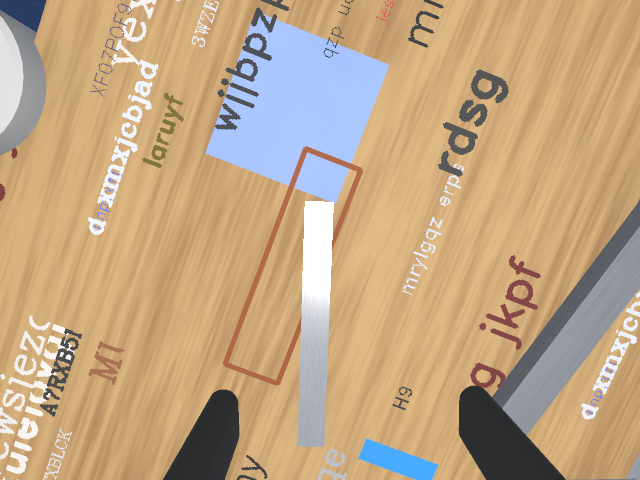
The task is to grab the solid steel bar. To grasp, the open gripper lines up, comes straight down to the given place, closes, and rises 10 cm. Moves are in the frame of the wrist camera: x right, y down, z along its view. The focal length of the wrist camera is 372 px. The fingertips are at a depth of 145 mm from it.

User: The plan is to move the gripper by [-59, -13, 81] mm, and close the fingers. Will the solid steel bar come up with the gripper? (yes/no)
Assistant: no
